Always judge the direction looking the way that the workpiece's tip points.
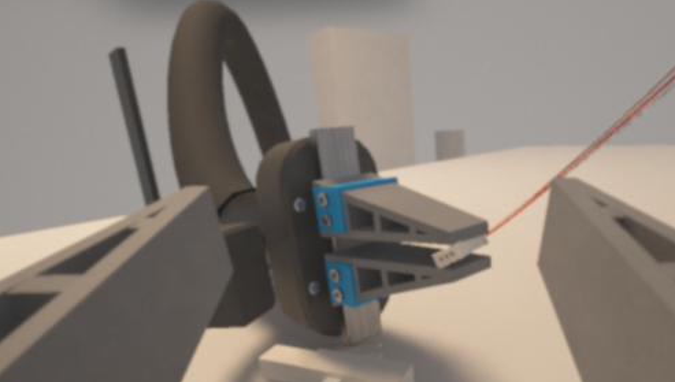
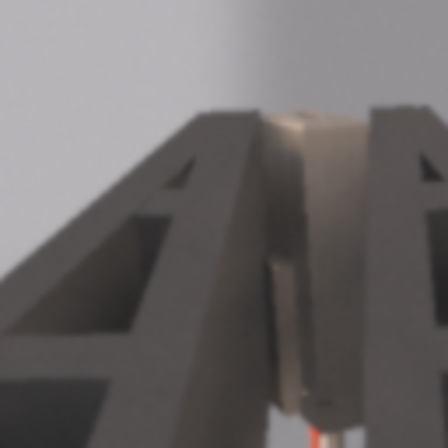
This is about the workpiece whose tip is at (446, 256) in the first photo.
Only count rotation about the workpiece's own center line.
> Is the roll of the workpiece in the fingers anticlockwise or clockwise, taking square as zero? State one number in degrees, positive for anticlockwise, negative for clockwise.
-25

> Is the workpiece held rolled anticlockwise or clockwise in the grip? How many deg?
clockwise, 25 degrees
